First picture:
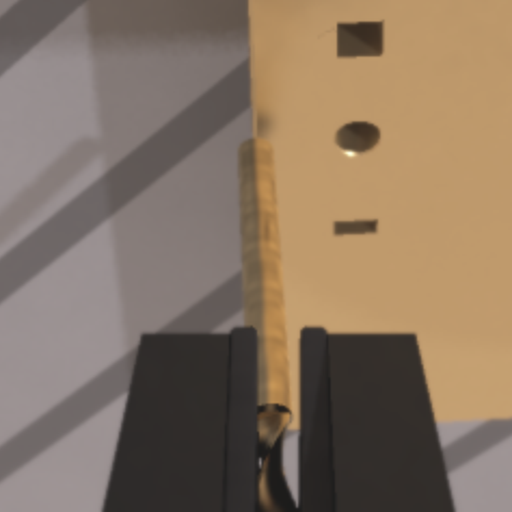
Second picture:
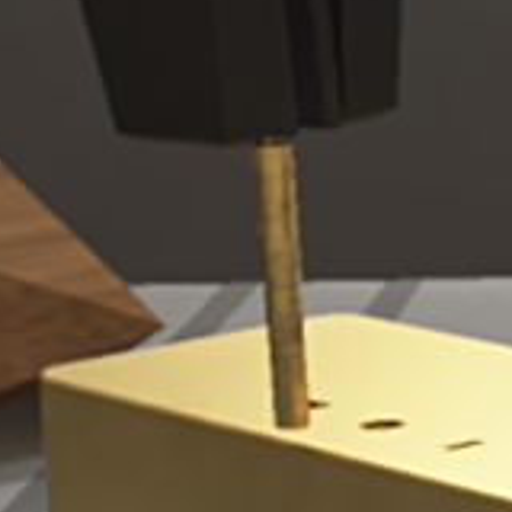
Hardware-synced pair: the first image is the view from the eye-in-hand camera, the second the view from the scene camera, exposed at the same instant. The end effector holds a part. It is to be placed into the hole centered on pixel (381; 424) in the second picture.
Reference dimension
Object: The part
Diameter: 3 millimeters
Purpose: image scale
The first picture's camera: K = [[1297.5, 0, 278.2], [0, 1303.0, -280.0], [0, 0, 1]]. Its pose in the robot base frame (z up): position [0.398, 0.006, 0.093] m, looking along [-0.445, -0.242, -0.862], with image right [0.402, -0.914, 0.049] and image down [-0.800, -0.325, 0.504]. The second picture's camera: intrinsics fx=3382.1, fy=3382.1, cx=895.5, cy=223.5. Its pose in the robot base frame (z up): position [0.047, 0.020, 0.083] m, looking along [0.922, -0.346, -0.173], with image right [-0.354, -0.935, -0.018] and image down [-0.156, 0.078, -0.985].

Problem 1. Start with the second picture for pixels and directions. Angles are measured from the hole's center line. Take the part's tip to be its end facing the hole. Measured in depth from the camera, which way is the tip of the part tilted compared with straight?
Toward the camera

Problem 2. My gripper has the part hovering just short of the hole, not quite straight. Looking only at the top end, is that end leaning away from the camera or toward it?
Away from the camera.

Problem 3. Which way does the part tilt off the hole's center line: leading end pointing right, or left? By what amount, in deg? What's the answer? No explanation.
right, 1 degree

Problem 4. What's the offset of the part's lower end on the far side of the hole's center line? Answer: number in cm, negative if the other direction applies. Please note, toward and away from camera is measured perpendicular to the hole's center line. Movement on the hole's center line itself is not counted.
-0.4

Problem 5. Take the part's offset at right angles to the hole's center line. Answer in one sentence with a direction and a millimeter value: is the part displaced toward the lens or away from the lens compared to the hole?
It is displaced 4 mm toward the lens.
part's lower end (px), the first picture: (255, 148)
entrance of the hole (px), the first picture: (357, 138)
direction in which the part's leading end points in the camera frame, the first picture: [-0.06, -0.46, 0.89]
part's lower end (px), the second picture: (292, 428)
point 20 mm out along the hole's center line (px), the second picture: (371, 192)
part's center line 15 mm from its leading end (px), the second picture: (279, 249)
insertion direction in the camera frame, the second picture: [0.02, 0.98, 0.17]
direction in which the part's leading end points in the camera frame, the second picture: [0.05, 0.99, 0.13]
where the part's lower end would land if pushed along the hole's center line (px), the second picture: (293, 441)
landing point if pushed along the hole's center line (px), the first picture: (255, 137)

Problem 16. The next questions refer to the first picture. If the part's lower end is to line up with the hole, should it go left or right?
right
